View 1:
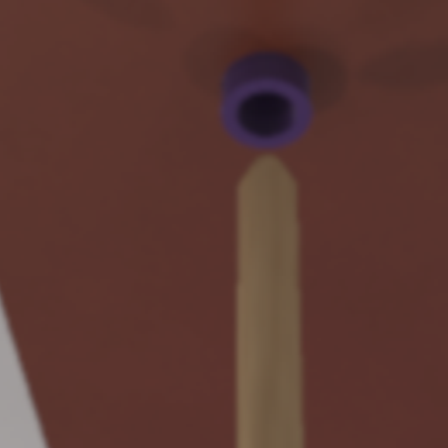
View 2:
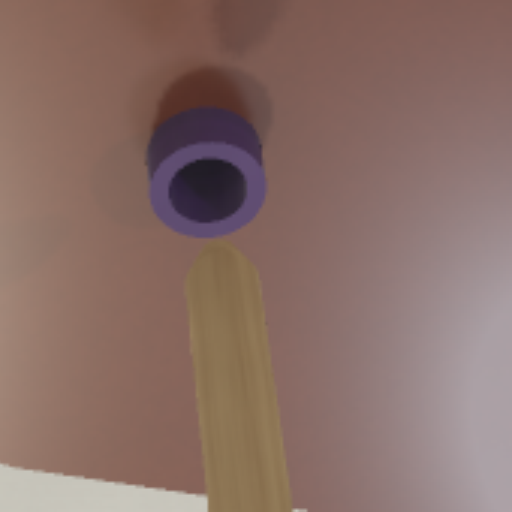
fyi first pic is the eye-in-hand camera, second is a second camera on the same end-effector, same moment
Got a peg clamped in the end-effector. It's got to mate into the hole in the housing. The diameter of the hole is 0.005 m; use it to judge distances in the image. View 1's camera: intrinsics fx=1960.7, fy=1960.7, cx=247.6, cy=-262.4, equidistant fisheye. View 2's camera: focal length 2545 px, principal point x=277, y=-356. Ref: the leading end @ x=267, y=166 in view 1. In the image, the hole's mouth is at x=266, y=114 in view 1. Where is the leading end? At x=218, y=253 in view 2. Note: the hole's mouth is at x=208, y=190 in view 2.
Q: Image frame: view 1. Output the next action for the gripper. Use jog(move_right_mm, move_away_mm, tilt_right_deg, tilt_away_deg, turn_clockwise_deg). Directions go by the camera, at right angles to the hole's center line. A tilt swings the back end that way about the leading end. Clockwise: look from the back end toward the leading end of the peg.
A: jog(-0.1, -0.2, 0, -1, 0)
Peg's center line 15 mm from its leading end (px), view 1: x=268, y=299
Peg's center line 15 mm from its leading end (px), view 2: x=240, y=426
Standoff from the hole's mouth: 0.62 cm
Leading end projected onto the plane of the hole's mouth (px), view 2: x=211, y=190
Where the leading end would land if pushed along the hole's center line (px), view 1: x=267, y=116

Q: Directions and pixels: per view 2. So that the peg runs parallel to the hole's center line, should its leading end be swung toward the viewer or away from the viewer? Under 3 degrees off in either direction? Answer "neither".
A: neither

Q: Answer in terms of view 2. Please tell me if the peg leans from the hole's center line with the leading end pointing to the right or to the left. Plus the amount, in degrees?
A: Left, 0.4 degrees
